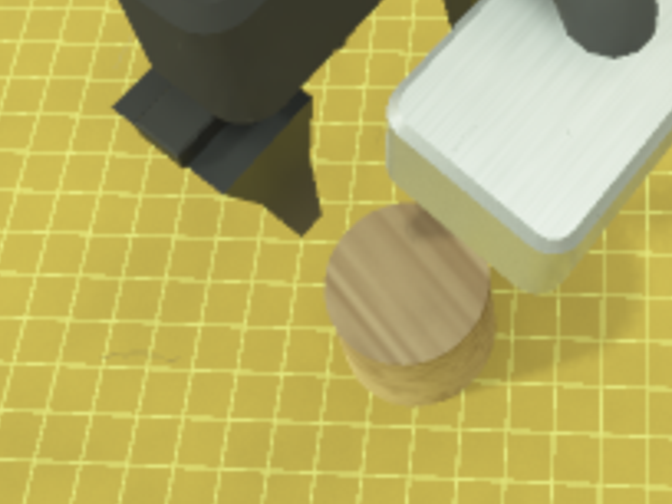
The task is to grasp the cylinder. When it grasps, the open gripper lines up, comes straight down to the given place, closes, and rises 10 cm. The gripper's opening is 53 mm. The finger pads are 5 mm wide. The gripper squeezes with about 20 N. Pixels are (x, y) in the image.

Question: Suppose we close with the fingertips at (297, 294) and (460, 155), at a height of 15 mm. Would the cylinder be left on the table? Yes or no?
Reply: Yes
